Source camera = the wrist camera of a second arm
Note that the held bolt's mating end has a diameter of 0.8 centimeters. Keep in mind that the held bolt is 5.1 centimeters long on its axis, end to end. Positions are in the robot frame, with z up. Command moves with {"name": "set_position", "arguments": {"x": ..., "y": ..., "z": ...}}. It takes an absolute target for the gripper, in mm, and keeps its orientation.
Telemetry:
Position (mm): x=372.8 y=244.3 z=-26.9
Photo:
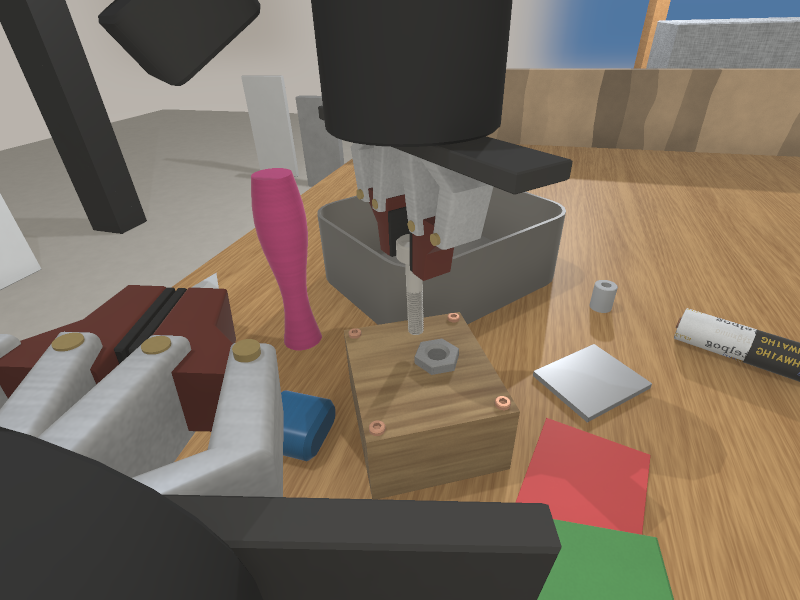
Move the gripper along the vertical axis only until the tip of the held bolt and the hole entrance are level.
{"name": "set_position", "arguments": {"x": 372.8, "y": 244.3, "z": -30.7}}
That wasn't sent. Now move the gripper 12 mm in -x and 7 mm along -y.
{"name": "set_position", "arguments": {"x": 360.8, "y": 237.3, "z": -26.9}}
